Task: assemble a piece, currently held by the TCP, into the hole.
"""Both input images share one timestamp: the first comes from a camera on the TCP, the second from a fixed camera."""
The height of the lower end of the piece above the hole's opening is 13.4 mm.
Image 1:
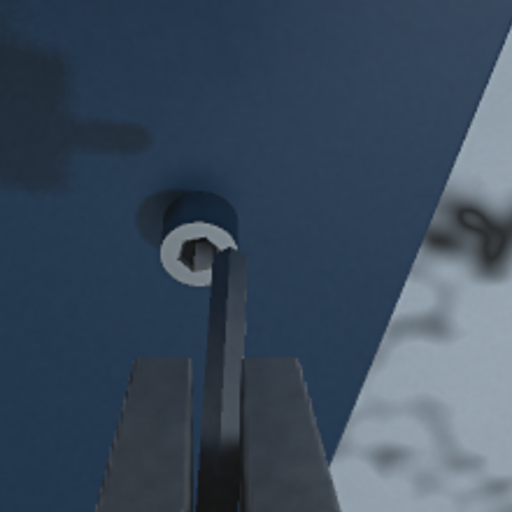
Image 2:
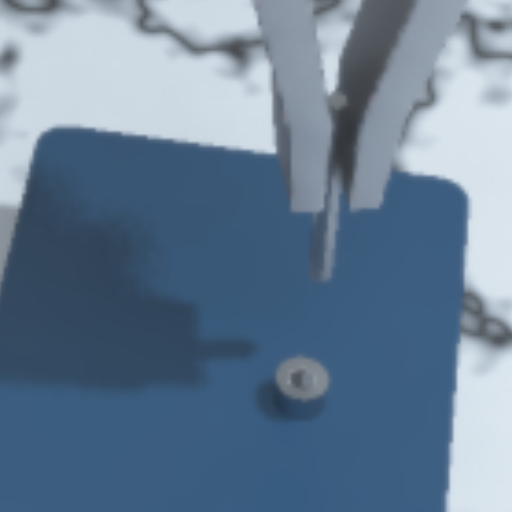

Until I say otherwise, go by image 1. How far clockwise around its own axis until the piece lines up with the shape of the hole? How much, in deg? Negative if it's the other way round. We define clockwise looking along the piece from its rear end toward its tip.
16
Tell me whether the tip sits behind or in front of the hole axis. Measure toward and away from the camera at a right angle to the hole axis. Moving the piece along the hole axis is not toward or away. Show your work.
Image 1: tip at [230, 260], hole at [199, 254]
Image 2: tip at [319, 274], hole at [302, 378]
Let g be the gap along the axis, d the offset away from image 1's camera, and s the offset to the right in image 1
s ≈ 3.1 mm
In image 1 it looks 0.4 mm out along the axis: 0.61 g + 0.79 d - 0.01 s = 0.4
In image 2 it looks 16.4 mm out along the axis: 0.61 g - 0.77 d + 0.19 s = 16.4
Solving: g = 13.5 mm, d = -9.9 mm
Answer: in front
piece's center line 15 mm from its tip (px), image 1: [224, 372]
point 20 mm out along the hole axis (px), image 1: [192, 388]
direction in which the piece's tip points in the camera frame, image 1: [0.05, -0.41, 0.91]
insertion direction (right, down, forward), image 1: [0.03, -0.40, 0.92]
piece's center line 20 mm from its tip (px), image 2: [327, 191]
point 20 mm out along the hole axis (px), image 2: [312, 298]
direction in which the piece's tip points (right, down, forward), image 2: [0.03, 0.74, 0.67]
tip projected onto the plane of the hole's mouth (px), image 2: [313, 327]
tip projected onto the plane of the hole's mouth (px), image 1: [231, 178]
